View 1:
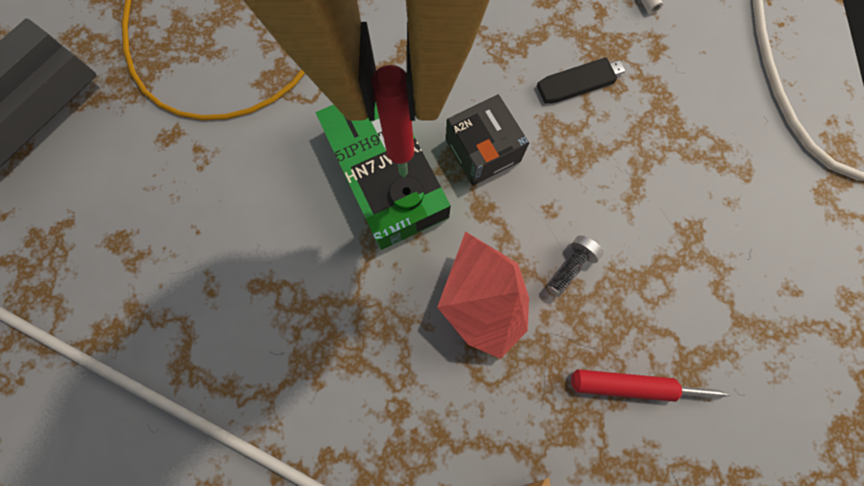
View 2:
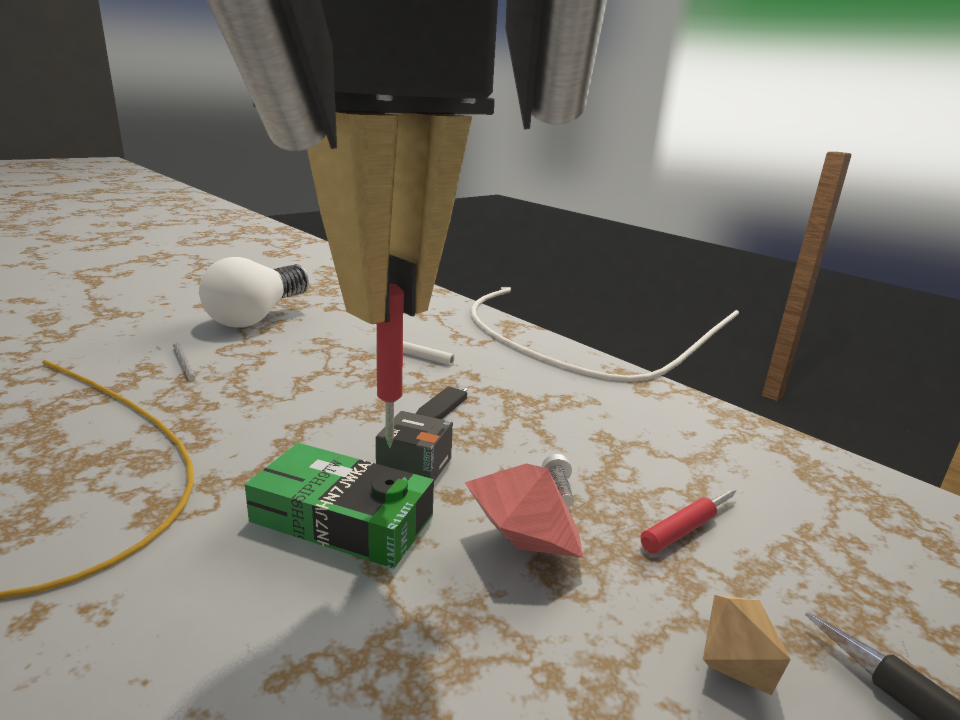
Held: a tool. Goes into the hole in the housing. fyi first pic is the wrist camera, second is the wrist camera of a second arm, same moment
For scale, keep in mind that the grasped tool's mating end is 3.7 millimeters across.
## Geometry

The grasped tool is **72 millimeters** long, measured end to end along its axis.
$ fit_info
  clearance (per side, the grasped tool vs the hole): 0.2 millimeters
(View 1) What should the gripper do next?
It's lined up and straight, so push it straight in.
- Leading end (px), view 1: [404, 176]
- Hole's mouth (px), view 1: [406, 191]
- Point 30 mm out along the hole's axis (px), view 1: [402, 164]
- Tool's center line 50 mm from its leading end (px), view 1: [395, 117]
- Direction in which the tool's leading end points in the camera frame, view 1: [0.00, 0.24, 0.97]
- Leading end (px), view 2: [389, 447]
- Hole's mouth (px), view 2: [389, 482]
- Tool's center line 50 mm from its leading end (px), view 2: [389, 339]
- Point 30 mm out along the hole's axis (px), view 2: [389, 422]
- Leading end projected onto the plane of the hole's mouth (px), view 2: [389, 482]
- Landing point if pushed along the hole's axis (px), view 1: [406, 191]
